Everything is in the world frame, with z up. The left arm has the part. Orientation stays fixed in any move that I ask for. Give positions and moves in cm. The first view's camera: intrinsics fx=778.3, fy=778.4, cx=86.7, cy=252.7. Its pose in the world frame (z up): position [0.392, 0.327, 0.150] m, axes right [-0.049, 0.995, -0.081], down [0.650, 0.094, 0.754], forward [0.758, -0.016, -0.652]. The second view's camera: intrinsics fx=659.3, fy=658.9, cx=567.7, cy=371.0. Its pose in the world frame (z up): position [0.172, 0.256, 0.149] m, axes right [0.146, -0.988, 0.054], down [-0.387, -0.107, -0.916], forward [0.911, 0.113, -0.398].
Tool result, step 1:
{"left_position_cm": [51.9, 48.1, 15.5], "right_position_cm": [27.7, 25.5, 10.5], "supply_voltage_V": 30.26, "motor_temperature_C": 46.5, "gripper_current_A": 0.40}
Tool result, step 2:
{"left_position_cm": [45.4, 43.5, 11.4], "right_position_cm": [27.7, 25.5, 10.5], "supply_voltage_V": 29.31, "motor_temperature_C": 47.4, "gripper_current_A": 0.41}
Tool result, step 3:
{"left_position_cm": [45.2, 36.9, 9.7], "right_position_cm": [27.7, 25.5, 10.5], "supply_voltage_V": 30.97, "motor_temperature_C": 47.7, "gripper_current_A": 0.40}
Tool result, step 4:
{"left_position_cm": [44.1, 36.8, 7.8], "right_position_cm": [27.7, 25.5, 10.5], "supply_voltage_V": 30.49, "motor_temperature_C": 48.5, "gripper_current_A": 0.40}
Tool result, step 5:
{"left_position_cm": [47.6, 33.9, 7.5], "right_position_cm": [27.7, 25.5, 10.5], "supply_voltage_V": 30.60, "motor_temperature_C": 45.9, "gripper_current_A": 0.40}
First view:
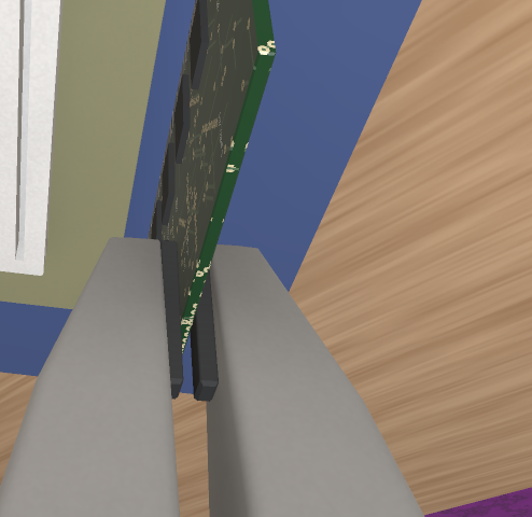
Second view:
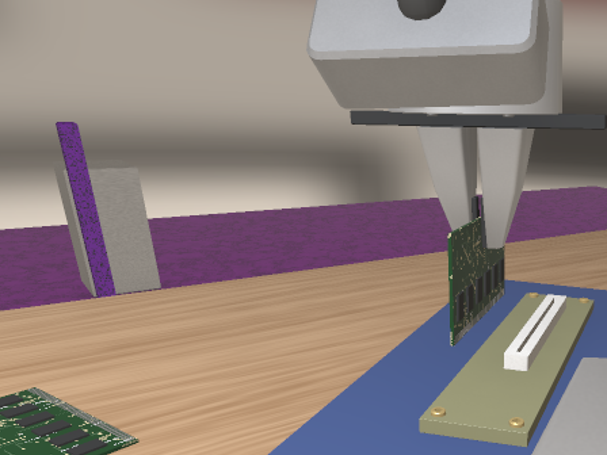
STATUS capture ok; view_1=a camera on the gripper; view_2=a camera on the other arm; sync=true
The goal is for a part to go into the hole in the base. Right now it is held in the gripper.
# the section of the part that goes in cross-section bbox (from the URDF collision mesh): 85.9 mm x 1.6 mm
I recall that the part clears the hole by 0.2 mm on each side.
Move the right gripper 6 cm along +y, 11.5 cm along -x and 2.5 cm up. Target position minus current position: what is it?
[-11.5, 6.0, 2.5]
